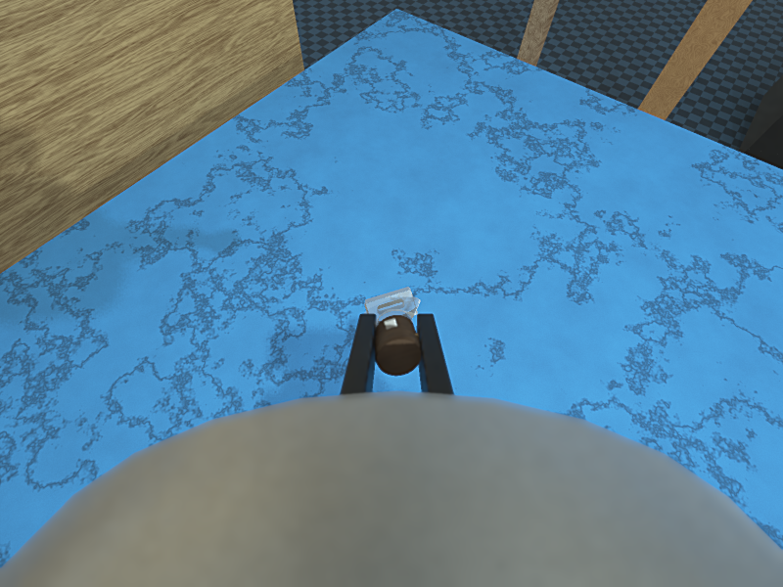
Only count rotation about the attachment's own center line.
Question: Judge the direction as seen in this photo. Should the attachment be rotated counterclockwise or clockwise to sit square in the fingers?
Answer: clockwise

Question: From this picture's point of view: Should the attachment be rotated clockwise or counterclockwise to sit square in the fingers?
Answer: clockwise

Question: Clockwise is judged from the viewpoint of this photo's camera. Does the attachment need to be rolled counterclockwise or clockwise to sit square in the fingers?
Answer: clockwise

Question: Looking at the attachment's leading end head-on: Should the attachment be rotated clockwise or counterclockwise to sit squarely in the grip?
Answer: counterclockwise
